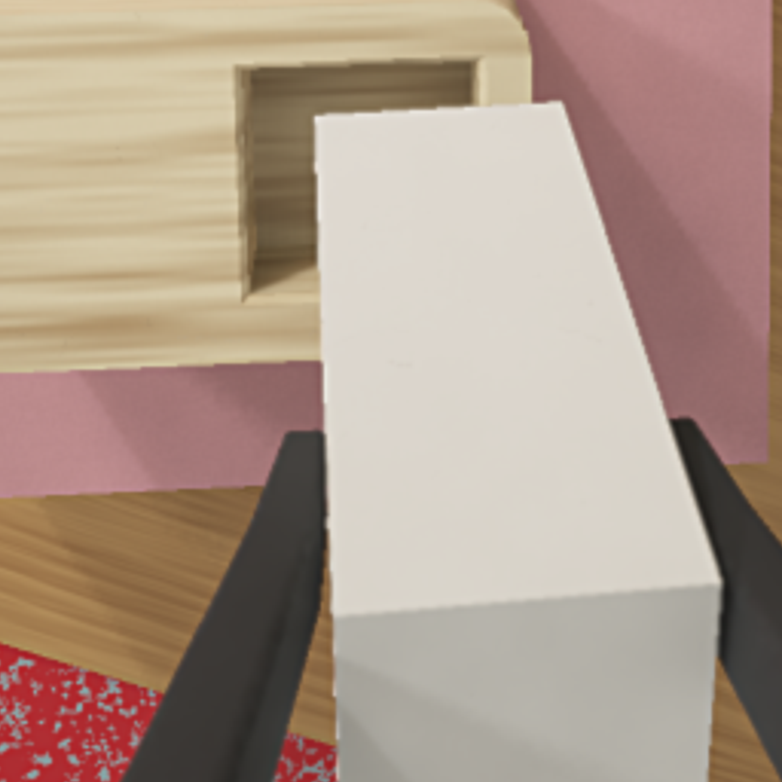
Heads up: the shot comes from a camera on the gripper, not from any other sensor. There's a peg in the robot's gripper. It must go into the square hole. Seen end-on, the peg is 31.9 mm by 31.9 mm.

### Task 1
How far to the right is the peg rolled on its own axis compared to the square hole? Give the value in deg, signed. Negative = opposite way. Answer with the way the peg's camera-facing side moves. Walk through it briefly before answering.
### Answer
Across its tip, its midline runs from [318, 222] to [559, 207]
Matched to the square hole, that would run from [318, 222] to [559, 207]
So it's rolled about 0°
=> 0

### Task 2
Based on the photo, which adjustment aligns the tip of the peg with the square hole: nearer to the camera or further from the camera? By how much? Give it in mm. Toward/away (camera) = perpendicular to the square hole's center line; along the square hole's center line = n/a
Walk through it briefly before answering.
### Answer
Tip at [439, 215], square hole at [363, 181]
Gap along the axis ≈ 10.6 mm
Pushed straight in, it lands at [435, 182]
Its miss has a component of 6.7 px further from the camera
Scale that way ≈ 6.93 px/mm
Offset = 6.7 / 6.93 = 1.0 mm
=> nearer, 1.0 mm

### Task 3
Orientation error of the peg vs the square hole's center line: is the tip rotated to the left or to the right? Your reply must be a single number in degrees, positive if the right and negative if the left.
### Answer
-2

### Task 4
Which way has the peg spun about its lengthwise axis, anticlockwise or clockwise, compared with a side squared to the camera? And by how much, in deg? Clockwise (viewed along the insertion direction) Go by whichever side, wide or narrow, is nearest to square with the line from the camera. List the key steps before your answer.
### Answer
Across its tip, its midline runs from [318, 222] to [559, 207]
Square to the camera, that would run from [320, 236] to [558, 193]
So it's rolled about 8° clockwise
=> clockwise, 8°

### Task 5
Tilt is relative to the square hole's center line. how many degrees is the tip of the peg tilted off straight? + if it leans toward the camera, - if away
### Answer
+11°

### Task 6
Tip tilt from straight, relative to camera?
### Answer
11° toward the camera.

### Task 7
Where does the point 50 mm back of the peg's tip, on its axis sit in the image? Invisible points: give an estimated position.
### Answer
[489, 515]

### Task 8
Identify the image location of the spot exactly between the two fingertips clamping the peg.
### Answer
[491, 470]
